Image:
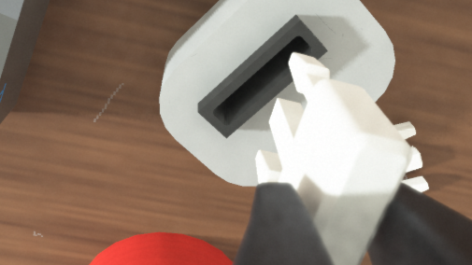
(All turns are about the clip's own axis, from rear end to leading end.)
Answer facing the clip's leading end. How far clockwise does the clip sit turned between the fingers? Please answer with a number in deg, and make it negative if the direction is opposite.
-13
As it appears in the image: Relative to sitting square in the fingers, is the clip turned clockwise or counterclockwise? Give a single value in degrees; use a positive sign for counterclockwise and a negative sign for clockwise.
-13
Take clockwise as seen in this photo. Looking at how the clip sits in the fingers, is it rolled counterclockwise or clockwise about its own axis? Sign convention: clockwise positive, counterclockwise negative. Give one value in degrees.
13
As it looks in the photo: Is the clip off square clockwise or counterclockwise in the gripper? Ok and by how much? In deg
Clockwise, 13°
